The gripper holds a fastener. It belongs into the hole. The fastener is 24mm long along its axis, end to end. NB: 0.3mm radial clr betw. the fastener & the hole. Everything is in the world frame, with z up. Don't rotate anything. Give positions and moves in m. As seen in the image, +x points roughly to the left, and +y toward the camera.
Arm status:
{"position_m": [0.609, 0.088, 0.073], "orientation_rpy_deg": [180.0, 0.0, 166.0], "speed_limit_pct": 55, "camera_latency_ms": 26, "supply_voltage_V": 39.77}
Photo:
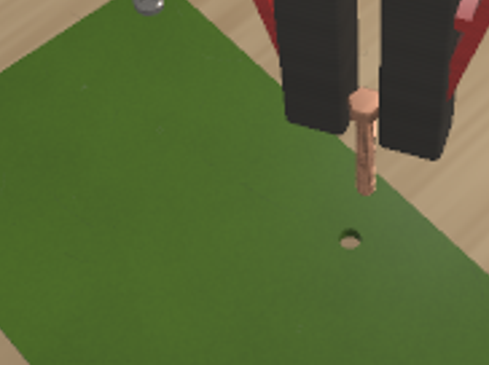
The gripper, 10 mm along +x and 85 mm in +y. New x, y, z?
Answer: [0.619, 0.173, 0.073]
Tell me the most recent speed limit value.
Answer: 55%
